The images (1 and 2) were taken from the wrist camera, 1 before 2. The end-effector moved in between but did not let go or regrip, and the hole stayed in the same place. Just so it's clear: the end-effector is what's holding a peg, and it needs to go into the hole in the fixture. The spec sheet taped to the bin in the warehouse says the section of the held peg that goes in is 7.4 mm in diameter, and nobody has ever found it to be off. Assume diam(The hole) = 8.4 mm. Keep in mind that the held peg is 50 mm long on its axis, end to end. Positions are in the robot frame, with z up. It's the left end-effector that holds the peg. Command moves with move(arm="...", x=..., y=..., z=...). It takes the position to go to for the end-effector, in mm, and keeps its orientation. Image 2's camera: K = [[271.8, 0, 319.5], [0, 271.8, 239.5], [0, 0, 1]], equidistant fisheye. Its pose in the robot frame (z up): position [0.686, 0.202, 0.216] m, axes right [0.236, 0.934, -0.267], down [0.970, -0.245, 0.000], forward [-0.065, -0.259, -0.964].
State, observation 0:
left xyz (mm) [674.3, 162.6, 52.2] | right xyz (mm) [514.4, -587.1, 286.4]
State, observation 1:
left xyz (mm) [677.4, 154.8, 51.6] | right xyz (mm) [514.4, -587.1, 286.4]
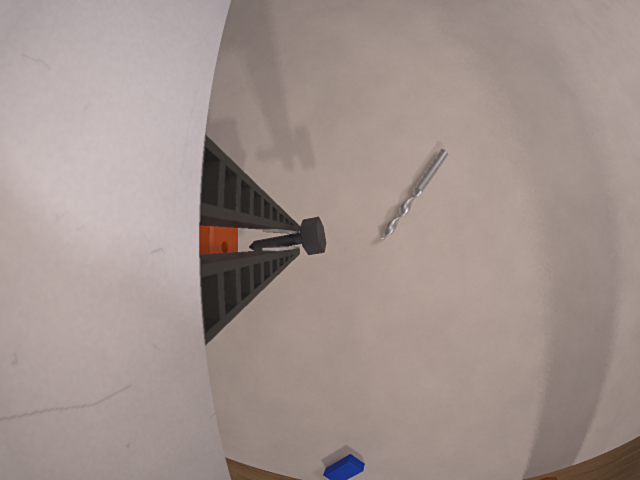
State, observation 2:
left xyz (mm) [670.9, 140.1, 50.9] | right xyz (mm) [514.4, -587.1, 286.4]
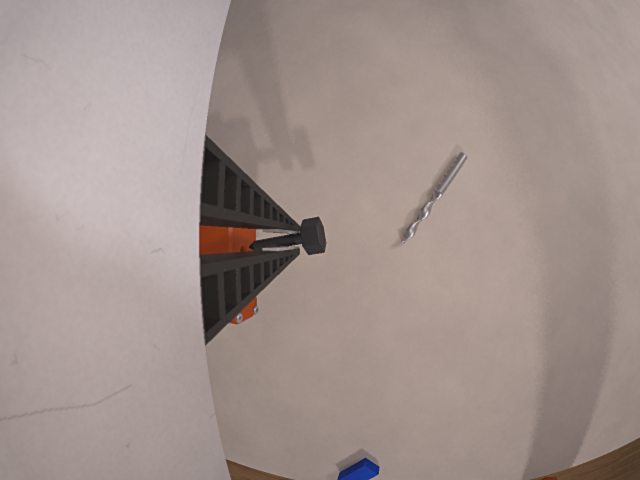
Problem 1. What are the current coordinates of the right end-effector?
[514.4, -587.1, 286.4]

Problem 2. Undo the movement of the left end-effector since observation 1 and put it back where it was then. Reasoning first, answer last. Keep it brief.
Now at [670.9, 140.1, 50.9]
Move by [6.5, 14.7, 0.7]
x: 670.9 + 6.5 = 677.4
y: 140.1 + 14.7 = 154.8
z: 50.9 + 0.7 = 51.6
So: move(arm="left", x=677.4, y=154.8, z=51.6)
